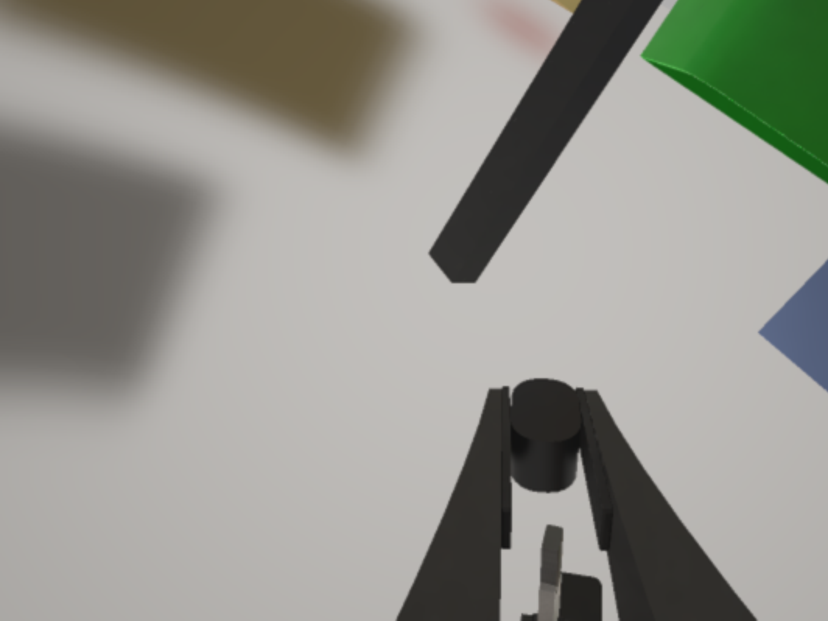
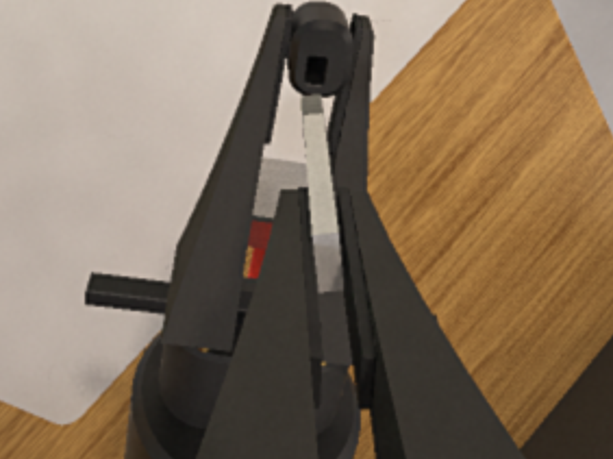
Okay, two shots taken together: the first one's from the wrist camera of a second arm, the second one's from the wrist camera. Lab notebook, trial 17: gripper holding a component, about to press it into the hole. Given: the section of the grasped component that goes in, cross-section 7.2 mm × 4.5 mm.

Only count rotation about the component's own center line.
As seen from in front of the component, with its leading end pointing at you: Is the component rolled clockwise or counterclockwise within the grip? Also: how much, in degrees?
7.5 degrees clockwise
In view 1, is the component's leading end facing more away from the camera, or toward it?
Toward
